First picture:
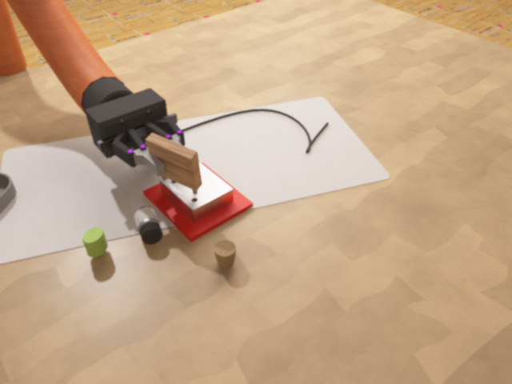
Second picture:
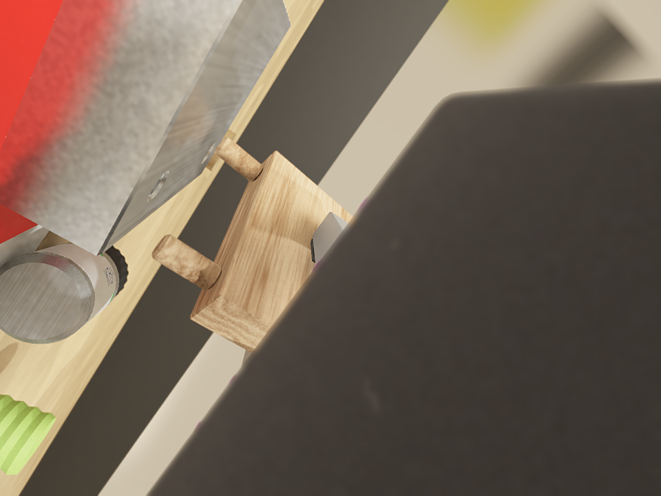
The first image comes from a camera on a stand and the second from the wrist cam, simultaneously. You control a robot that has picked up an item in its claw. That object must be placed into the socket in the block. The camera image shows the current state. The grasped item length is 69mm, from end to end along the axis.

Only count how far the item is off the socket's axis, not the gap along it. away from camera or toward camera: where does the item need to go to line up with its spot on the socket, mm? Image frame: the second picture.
away from camera, 4.6 mm
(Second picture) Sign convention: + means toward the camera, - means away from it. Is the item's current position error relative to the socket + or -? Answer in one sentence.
The error is +.
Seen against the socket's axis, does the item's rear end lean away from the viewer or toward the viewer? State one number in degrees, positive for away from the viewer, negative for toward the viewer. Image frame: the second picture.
10.8
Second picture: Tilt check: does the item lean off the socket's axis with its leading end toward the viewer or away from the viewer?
Toward
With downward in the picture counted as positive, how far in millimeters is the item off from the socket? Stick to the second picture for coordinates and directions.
+3.4 mm
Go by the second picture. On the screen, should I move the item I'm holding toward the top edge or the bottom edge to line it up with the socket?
top
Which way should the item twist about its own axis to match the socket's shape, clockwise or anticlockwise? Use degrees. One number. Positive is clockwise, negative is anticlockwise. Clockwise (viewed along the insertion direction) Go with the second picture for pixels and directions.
20.8
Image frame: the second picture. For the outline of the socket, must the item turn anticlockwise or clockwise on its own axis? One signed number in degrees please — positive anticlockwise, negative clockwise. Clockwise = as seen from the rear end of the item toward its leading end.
-20.8
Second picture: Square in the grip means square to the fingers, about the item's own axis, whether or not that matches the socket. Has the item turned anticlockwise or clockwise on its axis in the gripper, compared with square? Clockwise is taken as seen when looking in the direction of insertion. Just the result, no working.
Anticlockwise
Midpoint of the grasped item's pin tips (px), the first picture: (179, 186)
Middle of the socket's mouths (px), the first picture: (184, 190)
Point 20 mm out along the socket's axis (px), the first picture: (182, 177)
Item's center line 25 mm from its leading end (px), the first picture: (176, 172)
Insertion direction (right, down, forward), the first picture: [0.01, 0.76, 0.66]
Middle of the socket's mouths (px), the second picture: (188, 166)
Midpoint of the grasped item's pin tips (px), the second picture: (194, 186)
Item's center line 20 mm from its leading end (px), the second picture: (258, 232)
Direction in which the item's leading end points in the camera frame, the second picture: [-0.71, -0.56, -0.43]
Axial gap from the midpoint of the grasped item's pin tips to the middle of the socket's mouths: 4.3 mm
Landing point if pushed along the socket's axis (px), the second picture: (178, 176)
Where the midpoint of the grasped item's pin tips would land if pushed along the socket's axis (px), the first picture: (180, 188)
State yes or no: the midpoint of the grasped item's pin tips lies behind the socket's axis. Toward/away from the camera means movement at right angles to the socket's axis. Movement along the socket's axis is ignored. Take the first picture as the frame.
Yes
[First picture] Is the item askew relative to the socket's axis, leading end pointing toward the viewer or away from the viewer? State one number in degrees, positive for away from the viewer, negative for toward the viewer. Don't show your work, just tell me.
11.4
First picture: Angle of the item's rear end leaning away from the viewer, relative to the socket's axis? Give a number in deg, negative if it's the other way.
-11.4
